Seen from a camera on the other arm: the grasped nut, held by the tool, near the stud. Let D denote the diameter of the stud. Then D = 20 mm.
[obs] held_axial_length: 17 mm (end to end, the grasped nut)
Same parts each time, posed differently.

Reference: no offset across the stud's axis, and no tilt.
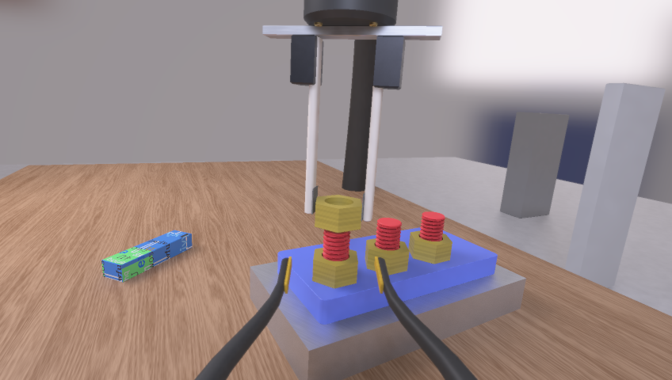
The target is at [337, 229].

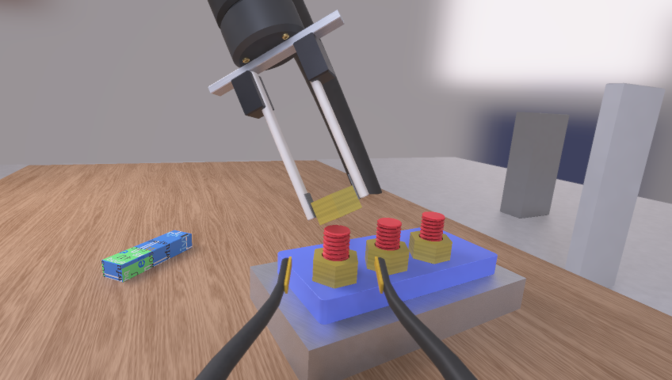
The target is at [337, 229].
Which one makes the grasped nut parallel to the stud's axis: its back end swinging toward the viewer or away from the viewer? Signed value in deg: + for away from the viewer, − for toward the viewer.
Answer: -16

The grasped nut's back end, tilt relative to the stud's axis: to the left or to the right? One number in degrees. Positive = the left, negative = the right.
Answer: 27
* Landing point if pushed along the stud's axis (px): [340, 228]

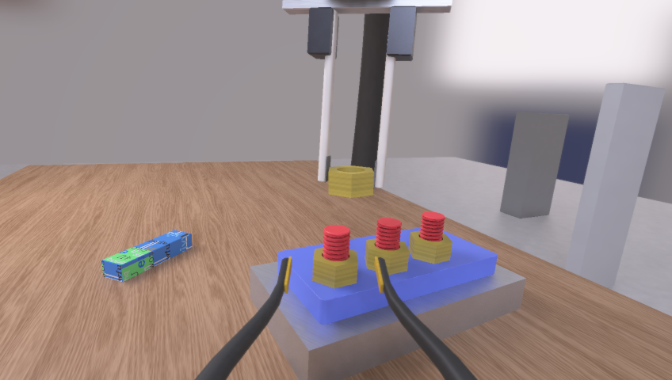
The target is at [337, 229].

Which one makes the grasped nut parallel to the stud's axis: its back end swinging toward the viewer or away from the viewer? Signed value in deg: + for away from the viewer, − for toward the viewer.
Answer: 0

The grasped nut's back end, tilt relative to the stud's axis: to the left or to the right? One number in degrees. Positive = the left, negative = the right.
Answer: 2
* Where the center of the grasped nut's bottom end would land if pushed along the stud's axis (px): [348, 223]

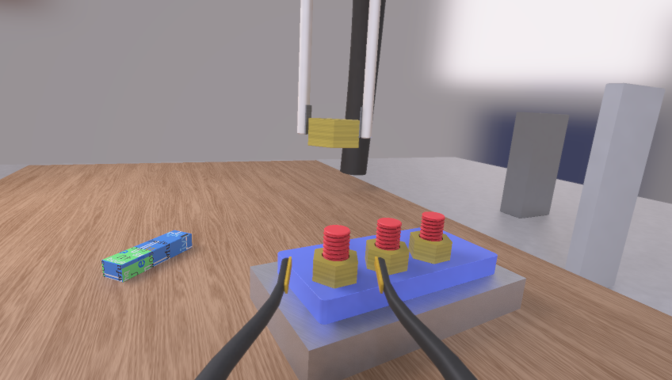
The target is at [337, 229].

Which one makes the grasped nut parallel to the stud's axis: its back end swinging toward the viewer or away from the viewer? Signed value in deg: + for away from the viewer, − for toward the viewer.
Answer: -1

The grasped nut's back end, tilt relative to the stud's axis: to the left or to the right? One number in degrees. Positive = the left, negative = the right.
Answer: 0
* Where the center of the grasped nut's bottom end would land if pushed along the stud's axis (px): [328, 232]

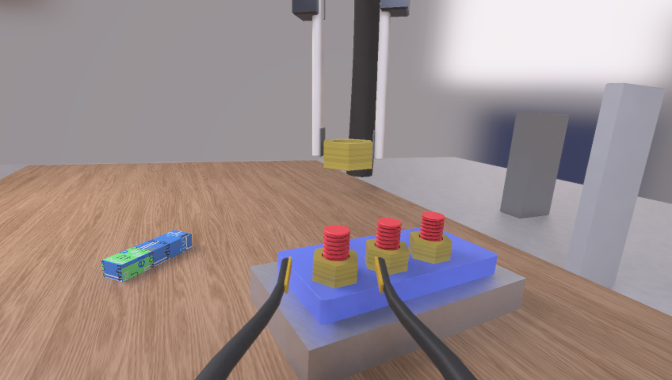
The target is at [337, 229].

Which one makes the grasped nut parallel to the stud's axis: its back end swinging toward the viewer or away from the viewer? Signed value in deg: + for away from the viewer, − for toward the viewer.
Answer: 0

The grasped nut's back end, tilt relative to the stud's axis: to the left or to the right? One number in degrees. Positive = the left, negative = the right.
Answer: 2
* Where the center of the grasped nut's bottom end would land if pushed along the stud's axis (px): [343, 230]

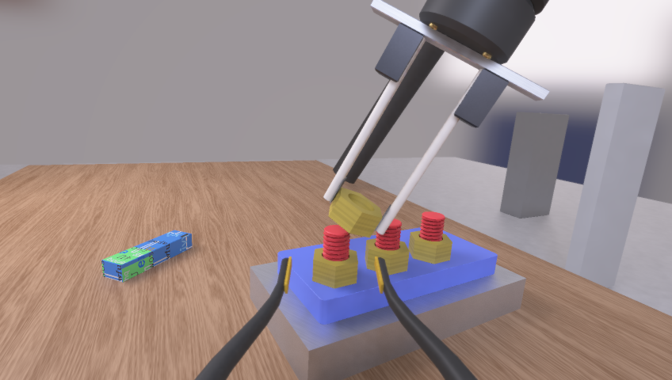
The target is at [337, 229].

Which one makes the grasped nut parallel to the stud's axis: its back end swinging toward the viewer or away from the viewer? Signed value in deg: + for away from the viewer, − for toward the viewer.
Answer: 5

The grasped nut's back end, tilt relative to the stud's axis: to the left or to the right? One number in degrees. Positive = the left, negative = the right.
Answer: -26
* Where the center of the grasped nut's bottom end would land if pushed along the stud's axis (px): [348, 232]

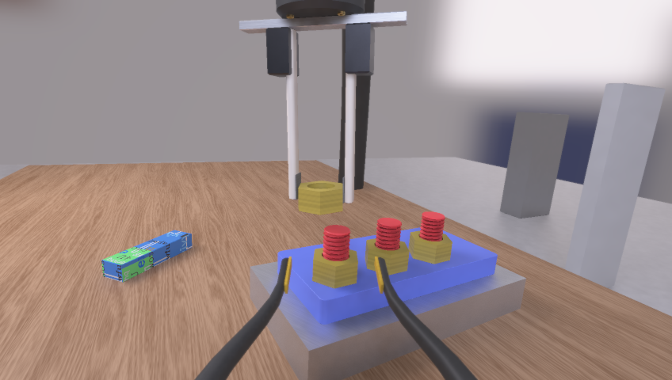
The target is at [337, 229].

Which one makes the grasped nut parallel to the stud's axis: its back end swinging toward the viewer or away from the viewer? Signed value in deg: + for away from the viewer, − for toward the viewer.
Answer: 0

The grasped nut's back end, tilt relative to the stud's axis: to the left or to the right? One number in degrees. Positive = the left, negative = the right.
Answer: 3
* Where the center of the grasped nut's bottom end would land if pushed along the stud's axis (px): [320, 222]
